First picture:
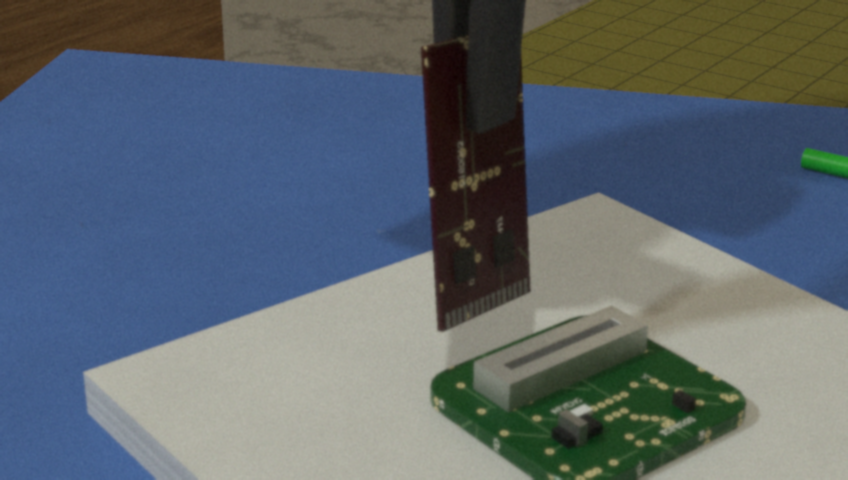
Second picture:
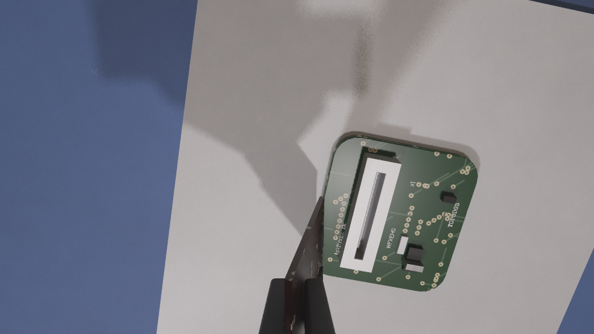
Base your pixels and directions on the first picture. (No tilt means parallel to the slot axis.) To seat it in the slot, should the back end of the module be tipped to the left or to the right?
right
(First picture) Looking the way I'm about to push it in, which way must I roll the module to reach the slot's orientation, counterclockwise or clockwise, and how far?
Clockwise, 11°.
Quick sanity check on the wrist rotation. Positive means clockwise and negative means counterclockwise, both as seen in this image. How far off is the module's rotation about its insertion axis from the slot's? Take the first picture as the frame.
-11°
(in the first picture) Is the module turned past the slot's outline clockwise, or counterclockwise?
counterclockwise
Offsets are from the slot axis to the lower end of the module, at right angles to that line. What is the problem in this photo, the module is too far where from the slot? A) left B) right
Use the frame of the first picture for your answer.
A
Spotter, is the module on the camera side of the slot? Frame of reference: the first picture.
No
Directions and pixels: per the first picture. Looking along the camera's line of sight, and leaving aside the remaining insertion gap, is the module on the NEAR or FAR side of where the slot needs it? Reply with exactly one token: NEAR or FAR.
FAR
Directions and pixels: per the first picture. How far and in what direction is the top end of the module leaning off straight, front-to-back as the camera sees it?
10° away from the camera
